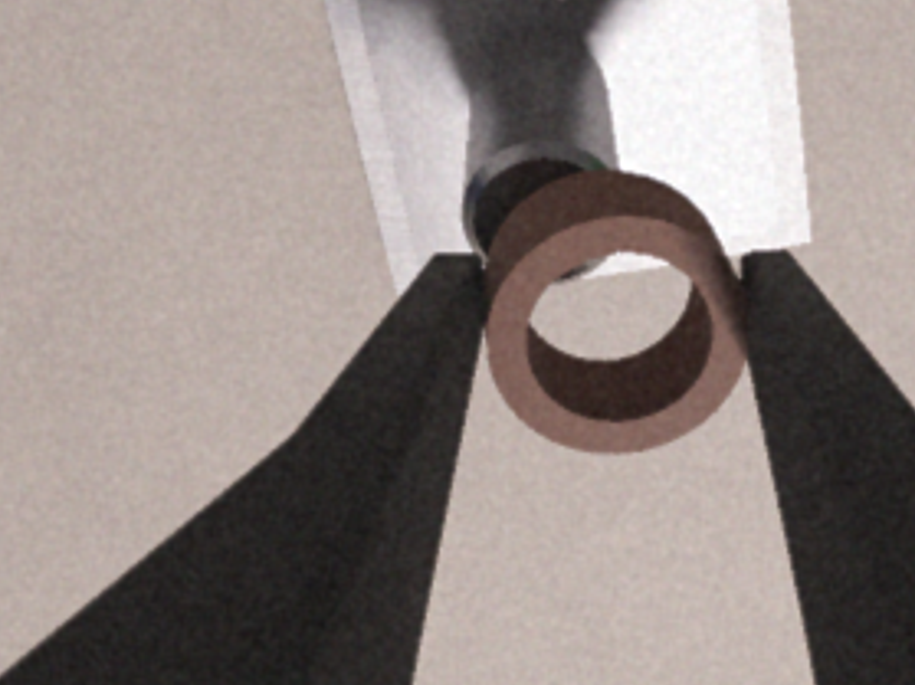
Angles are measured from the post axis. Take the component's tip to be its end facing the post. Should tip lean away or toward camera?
toward

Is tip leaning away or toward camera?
away

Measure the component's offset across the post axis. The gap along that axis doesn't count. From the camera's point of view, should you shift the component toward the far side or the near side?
The near side

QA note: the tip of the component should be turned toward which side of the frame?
Right

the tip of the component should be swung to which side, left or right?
right

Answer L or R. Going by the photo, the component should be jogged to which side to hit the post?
L
